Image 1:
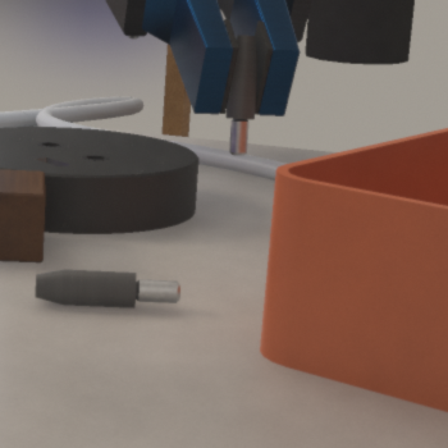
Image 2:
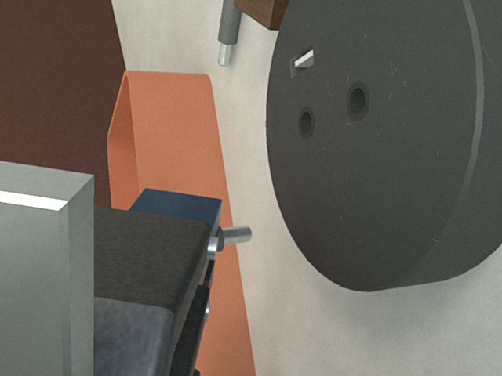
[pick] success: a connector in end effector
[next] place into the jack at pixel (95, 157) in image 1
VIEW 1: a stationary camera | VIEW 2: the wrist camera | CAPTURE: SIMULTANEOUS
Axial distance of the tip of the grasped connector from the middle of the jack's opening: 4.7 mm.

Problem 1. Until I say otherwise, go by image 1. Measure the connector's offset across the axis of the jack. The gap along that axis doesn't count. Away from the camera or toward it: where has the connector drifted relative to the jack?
Toward it
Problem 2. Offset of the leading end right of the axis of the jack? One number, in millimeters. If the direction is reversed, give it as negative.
44
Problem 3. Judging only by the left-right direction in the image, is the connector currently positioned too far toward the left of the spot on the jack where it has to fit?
No
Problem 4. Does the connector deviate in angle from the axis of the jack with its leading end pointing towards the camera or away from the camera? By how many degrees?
6° towards
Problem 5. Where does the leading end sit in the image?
(238, 155)
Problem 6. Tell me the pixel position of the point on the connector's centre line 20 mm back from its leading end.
(242, 88)
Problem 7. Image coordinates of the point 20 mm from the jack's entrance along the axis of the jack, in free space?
(98, 92)
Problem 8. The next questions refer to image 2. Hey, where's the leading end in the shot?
(249, 232)
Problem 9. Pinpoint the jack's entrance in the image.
(306, 122)
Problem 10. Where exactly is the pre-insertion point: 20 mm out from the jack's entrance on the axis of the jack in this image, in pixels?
(235, 122)
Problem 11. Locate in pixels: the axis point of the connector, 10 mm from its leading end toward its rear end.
(221, 237)
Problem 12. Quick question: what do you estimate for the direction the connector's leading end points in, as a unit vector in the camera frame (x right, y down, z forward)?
[0.88, -0.09, 0.47]
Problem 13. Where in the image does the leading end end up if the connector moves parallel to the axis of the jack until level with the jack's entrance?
(262, 231)
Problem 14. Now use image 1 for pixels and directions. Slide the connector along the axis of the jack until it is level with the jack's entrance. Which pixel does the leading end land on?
(236, 170)
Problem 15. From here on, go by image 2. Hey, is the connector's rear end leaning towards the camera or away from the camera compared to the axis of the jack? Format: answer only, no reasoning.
towards
